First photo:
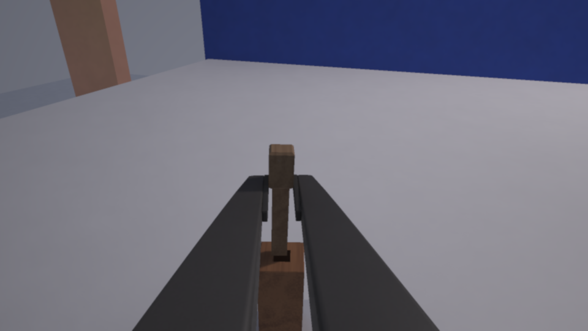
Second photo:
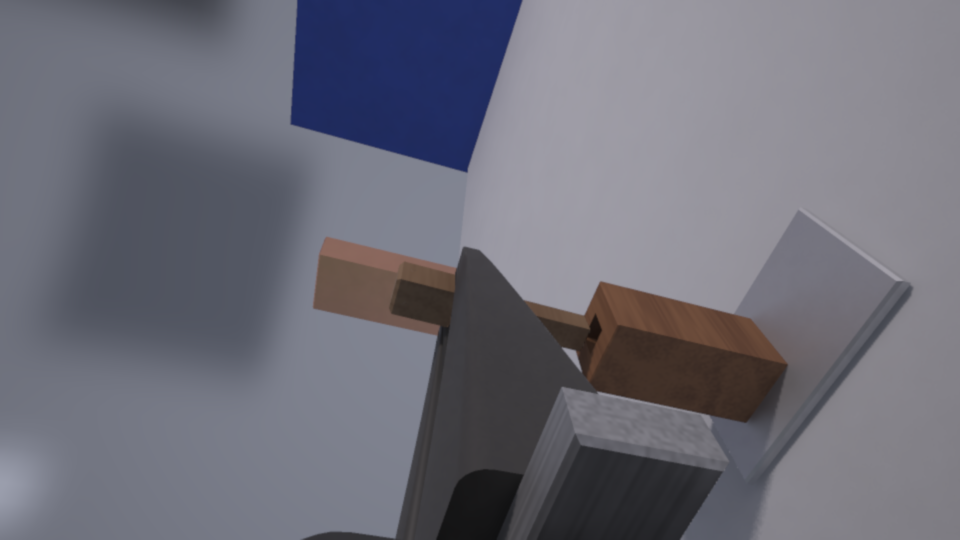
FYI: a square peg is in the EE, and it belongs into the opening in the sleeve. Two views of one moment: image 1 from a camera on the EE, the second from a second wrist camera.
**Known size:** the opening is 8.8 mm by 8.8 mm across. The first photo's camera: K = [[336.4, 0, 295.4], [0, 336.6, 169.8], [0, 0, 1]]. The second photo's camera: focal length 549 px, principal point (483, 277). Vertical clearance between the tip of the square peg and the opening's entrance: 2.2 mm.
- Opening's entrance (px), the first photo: (281, 255)
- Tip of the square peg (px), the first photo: (278, 251)
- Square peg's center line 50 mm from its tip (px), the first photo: (281, 159)
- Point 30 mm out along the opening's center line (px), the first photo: (281, 204)
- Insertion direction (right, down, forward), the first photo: [-0.02, 0.90, 0.45]
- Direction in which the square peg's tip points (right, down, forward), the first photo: [-0.04, 0.90, 0.44]
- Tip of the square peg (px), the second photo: (583, 333)
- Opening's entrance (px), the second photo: (593, 333)
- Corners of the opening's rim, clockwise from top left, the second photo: (595, 312), (602, 330), (590, 354), (584, 336)
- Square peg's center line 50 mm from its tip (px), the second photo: (414, 291)
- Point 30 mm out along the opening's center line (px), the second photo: (492, 310)
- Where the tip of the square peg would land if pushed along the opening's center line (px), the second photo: (590, 335)
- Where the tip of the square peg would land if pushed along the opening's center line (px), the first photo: (278, 254)
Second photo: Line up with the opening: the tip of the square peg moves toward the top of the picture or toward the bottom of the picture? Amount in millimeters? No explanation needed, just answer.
Up, 0.7 mm
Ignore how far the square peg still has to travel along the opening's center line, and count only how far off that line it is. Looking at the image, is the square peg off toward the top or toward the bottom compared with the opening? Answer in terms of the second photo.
It's off toward the bottom of the image.
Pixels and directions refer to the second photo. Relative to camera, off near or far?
Far
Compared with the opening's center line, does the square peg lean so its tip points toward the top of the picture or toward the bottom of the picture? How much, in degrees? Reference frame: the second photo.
Down, 1°
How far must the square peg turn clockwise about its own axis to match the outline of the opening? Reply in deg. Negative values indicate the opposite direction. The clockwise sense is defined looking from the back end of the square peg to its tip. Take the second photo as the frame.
+3
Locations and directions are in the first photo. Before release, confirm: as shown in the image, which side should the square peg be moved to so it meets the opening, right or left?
Right
